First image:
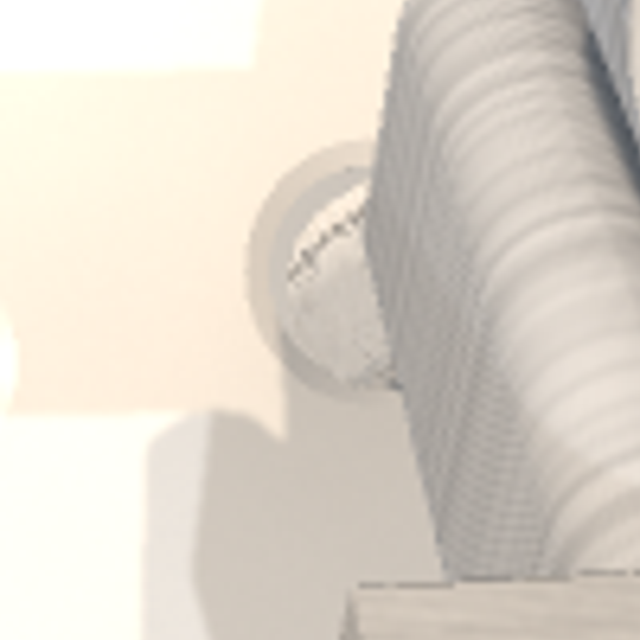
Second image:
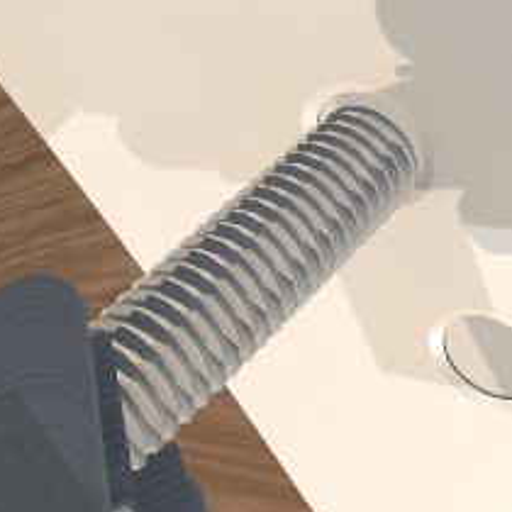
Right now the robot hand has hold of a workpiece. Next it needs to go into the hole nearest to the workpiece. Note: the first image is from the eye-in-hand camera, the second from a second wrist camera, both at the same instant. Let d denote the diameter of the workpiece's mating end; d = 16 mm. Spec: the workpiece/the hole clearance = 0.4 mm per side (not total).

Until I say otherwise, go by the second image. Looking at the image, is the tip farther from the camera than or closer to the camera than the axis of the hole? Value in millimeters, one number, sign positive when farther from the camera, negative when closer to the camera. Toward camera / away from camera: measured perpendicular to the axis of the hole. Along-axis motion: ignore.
-1.4
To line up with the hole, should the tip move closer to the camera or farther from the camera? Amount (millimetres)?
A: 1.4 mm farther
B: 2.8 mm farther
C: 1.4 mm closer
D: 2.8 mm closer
A
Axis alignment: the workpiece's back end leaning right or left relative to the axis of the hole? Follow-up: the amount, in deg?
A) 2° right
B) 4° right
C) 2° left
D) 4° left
D
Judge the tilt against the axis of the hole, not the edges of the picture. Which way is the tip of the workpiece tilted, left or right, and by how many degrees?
Right, 4 degrees
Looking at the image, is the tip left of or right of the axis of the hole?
right
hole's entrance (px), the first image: (376, 271)
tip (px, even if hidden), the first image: (382, 291)
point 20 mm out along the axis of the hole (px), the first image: (439, 248)
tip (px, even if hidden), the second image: (370, 153)
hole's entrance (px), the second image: (366, 147)
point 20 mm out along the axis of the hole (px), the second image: (297, 227)
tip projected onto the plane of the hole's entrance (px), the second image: (376, 146)
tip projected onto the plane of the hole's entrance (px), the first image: (376, 293)
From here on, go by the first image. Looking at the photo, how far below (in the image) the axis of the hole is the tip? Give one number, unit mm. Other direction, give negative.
1.7
